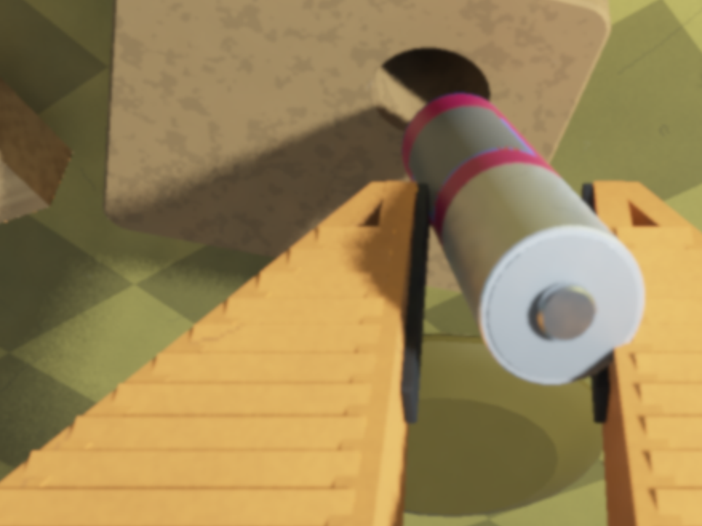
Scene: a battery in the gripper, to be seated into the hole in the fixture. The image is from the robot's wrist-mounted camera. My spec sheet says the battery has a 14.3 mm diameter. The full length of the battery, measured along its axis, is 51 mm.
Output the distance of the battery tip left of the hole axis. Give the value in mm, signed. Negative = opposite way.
-3.8

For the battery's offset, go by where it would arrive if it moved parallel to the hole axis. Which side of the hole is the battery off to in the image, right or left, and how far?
Right, 3.8 mm
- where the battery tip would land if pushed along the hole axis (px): (459, 98)

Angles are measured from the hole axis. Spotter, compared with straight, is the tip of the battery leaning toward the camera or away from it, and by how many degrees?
Away from the camera, 29°

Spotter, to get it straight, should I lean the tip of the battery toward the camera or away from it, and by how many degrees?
Toward the camera, 29°
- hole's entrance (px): (430, 94)

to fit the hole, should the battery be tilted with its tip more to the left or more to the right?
right

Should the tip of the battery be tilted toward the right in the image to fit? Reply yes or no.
yes
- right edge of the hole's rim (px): (490, 98)
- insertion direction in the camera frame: [0.00, -0.70, 0.72]
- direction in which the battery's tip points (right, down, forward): [-0.22, -0.27, 0.94]
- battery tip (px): (457, 147)
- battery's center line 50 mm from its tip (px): (564, 308)
